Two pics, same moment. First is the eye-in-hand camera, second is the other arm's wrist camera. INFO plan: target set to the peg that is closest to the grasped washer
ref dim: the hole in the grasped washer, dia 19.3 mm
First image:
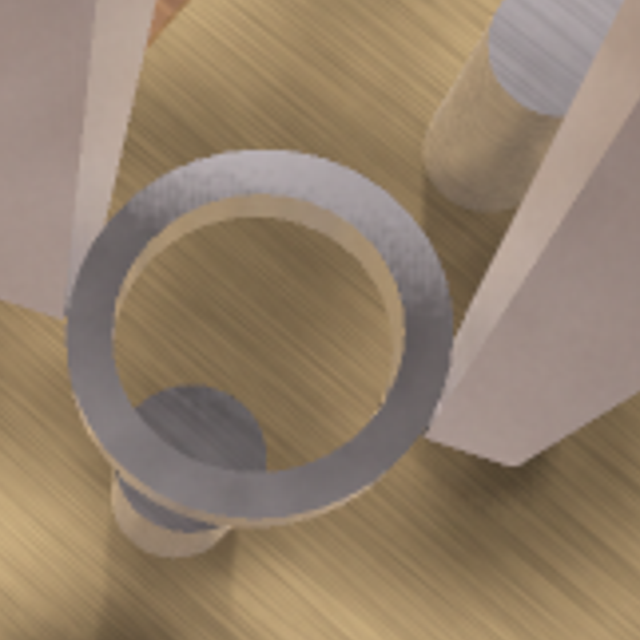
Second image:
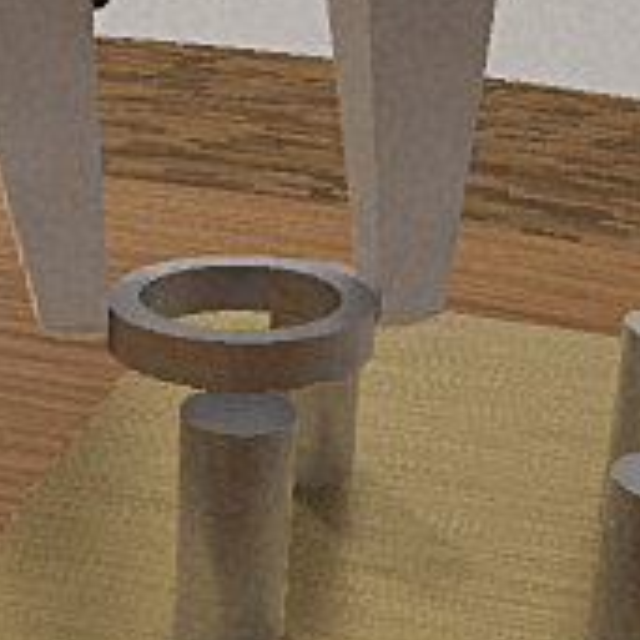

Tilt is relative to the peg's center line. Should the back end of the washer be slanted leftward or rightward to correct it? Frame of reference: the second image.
It should be slanted rightward.
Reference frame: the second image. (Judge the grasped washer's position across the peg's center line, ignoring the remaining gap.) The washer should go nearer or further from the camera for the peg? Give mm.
Nearer, 8.3 mm.
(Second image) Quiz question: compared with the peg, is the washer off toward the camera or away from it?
Away from it
